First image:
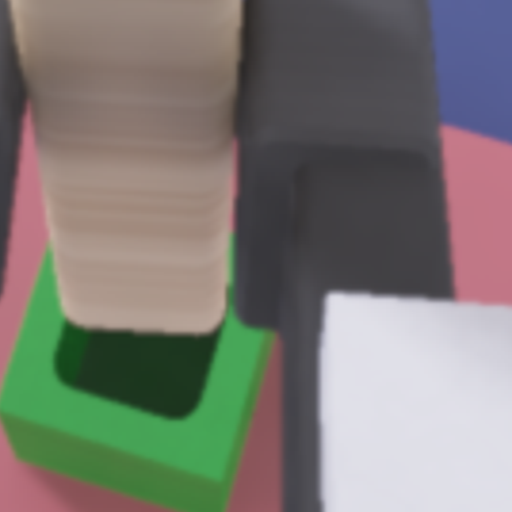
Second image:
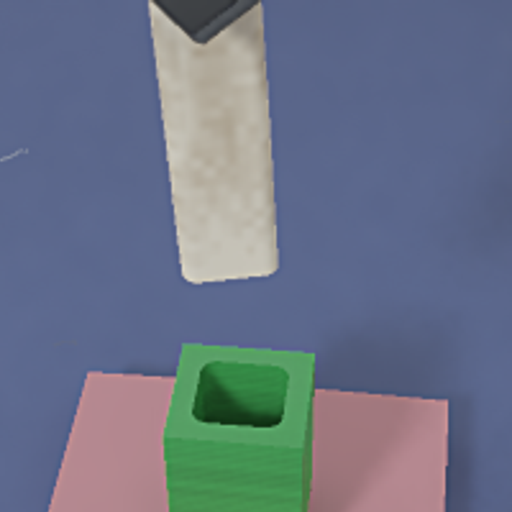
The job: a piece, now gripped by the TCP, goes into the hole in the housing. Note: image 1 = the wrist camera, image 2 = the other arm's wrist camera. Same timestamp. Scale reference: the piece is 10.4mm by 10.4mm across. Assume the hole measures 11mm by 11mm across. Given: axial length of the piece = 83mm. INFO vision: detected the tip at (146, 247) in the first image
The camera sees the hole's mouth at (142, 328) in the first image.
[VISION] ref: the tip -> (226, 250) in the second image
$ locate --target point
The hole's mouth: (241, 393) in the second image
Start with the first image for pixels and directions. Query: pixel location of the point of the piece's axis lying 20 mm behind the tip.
(142, 160)
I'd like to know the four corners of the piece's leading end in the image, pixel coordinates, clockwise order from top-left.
(72, 162), (232, 172), (223, 335), (58, 324)
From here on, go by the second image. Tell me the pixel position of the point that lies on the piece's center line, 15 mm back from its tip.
(216, 138)
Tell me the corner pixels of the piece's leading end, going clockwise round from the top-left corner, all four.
(176, 227), (267, 217), (280, 273), (184, 284)
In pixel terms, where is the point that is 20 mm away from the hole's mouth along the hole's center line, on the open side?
(237, 265)
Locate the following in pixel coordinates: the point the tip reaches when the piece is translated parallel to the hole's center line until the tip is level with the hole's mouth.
(232, 390)
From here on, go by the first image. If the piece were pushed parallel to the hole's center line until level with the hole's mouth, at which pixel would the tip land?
(153, 314)
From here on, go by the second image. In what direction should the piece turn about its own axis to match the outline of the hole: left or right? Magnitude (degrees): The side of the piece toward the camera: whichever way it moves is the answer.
14° left
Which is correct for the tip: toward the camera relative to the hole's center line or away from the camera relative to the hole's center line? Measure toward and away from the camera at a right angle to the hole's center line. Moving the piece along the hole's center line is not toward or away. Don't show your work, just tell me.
away
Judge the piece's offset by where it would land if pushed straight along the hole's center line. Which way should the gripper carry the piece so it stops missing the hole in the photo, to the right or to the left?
It should carry it to the right.
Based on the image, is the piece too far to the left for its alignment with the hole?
Yes
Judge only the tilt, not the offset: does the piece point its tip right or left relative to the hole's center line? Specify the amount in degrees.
2° right
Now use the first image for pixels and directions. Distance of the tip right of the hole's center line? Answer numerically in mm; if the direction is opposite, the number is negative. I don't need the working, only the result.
1
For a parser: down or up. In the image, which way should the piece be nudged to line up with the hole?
down
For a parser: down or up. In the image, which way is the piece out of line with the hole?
up
